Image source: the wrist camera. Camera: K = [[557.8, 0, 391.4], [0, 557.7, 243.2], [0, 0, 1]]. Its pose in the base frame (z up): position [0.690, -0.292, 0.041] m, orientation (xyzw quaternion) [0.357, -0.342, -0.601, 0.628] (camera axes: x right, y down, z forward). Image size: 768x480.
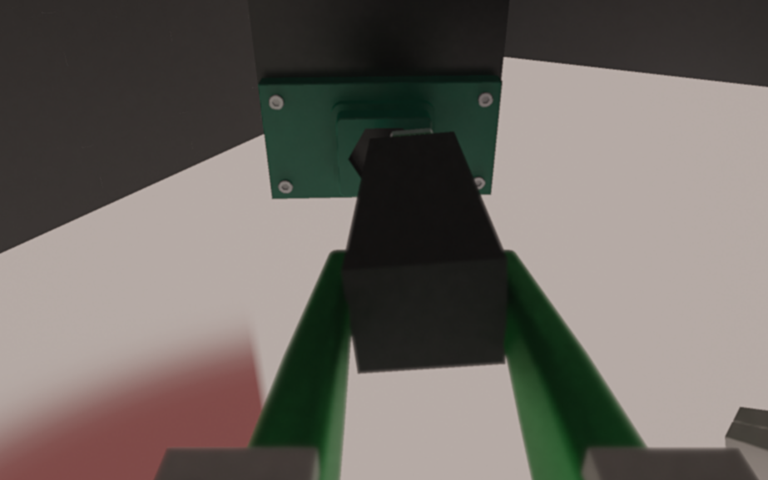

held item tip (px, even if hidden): [413, 159]
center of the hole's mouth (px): [384, 158]
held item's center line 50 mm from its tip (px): [420, 238]
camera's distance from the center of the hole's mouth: 18.1 cm
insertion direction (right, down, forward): [-0.04, -0.51, 0.86]
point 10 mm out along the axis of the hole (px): [385, 171]
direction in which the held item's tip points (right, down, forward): [0.00, -0.51, 0.86]
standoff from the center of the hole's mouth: 3 mm
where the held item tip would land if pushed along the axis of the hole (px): [412, 155]
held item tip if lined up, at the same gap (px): [384, 162]
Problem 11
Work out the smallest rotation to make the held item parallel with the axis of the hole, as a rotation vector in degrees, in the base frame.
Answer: [0, 0, -3]
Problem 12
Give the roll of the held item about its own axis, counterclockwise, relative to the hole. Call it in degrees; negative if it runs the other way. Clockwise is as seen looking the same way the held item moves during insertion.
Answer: 5
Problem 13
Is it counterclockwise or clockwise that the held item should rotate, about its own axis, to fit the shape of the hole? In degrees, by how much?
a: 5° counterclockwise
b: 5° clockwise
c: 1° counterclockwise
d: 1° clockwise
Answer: b
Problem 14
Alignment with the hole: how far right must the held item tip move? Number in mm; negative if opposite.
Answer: -9
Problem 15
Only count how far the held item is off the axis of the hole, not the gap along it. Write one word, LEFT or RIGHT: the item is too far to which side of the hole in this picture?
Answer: RIGHT
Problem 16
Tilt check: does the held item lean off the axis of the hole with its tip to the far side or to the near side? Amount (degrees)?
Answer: far side, 1°
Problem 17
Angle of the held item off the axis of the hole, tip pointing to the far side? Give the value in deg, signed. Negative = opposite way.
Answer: 1
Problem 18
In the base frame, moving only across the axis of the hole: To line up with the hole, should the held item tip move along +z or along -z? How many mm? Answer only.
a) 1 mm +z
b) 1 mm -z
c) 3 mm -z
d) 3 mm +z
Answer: a
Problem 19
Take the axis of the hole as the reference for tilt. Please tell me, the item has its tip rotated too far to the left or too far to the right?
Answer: Too far to the right.
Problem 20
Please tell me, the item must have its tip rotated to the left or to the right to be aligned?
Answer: To the left.
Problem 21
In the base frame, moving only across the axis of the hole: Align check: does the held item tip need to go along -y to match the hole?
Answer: no
